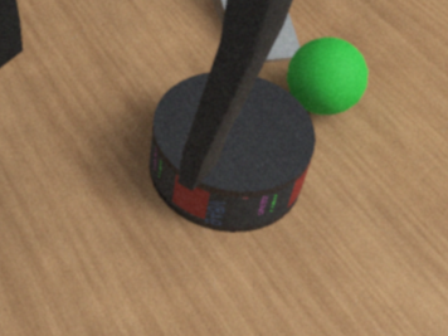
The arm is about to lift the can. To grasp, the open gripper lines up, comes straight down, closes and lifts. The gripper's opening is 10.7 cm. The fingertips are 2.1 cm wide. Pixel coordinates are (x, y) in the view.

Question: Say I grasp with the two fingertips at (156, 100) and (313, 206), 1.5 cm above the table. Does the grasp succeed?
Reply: Yes
